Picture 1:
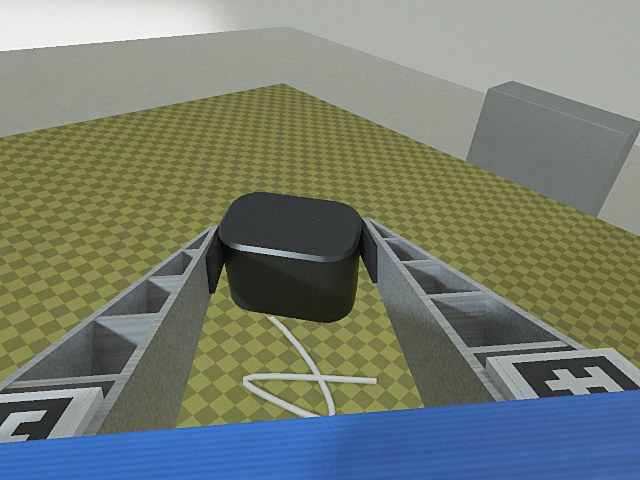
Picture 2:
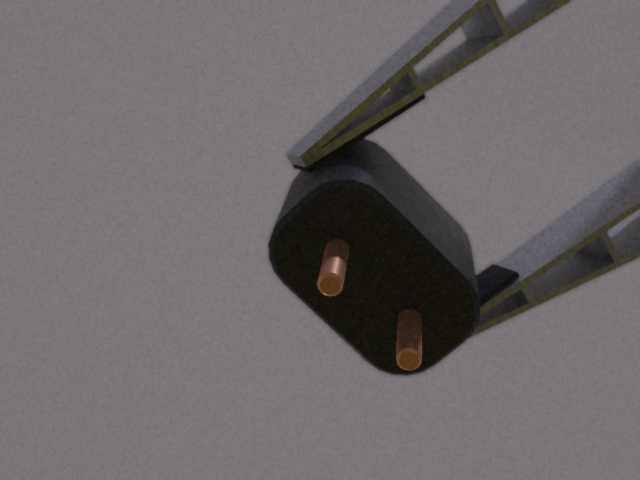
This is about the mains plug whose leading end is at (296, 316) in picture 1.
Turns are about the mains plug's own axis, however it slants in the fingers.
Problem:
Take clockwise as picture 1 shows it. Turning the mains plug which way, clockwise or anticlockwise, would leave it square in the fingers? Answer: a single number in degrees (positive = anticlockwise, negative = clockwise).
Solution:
16
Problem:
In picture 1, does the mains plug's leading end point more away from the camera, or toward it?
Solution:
Away
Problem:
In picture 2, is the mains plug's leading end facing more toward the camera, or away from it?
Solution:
Toward
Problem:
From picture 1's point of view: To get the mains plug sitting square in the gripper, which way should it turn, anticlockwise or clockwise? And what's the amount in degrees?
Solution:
Anticlockwise, 16°
